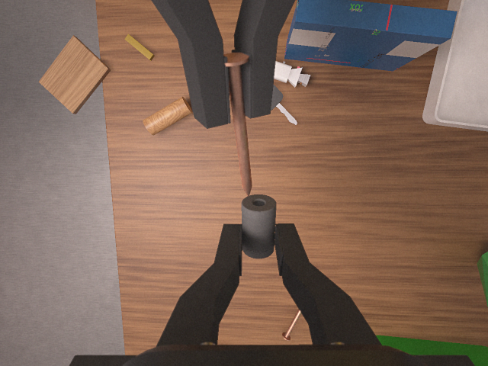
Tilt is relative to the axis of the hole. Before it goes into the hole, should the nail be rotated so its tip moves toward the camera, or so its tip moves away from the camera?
It should be rotated so its tip moves toward the camera.
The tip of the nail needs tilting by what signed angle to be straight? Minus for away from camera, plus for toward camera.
+17°
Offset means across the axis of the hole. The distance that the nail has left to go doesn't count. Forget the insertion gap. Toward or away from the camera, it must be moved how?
Toward the camera
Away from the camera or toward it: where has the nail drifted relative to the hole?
Away from it
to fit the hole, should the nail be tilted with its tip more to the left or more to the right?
left
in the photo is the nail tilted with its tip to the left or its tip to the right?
right
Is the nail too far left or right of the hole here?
left
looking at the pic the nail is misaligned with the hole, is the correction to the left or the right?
to the right
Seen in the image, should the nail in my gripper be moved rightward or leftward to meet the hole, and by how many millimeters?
Rightward, 5.8 mm
